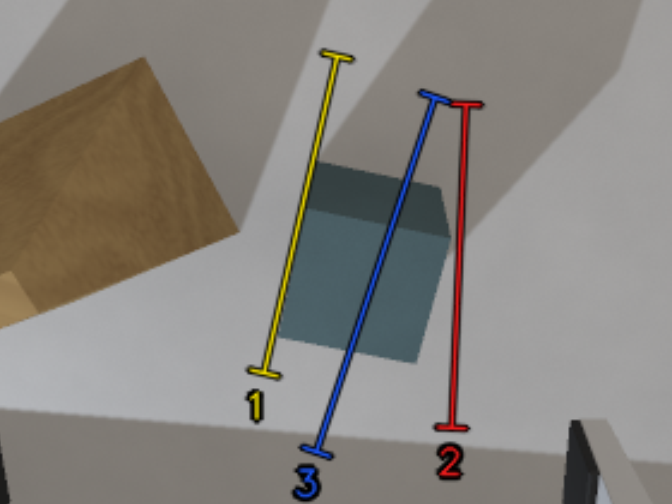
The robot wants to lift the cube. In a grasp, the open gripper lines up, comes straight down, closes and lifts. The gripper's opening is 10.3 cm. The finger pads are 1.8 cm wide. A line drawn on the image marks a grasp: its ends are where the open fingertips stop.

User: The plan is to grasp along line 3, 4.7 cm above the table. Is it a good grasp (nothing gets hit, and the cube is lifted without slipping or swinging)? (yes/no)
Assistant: no
